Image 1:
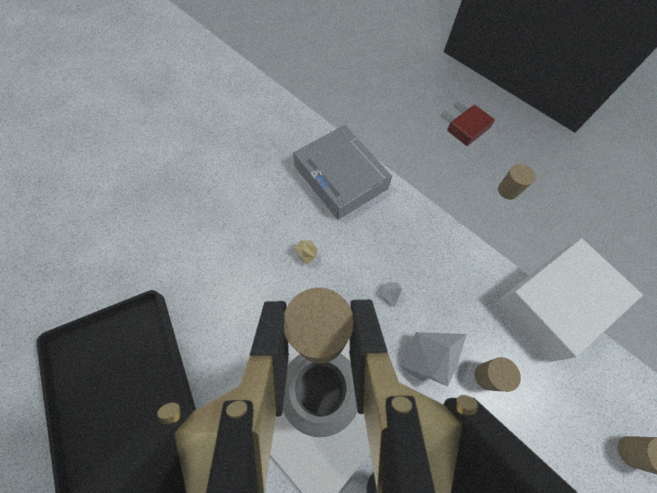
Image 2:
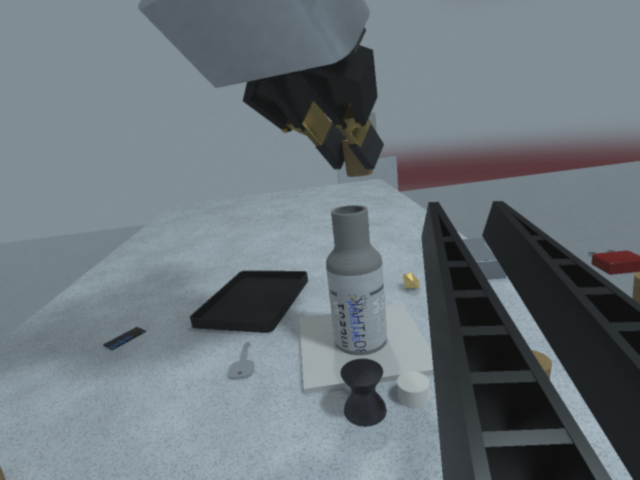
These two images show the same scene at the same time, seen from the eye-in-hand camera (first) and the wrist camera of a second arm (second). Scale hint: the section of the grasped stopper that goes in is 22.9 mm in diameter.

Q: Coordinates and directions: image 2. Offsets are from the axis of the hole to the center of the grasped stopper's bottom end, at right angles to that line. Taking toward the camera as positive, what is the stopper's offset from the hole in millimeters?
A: -15.3 mm
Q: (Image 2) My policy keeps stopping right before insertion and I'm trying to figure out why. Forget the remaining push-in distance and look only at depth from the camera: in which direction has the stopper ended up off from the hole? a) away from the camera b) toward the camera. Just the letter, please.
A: a
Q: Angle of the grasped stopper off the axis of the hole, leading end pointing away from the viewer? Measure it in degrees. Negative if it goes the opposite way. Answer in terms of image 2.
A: -2
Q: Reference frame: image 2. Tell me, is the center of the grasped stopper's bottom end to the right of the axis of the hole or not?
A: yes
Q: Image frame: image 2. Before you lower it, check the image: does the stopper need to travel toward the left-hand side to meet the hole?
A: Yes
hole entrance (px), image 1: [320, 387]
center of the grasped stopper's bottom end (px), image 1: [320, 336]
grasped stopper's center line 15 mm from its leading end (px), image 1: [319, 329]
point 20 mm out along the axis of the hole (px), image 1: [320, 386]
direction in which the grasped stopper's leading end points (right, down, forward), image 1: [0.01, 0.42, 0.91]
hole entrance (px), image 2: [349, 209]
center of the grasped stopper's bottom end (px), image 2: [359, 174]
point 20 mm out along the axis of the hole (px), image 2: [346, 185]
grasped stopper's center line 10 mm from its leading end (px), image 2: [358, 162]
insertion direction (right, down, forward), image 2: [0.11, 0.94, 0.32]
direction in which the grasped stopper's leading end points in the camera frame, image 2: [0.12, 0.95, 0.29]
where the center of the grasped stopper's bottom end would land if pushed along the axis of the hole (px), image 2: [362, 204]
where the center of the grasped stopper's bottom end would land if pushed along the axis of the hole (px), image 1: [320, 345]
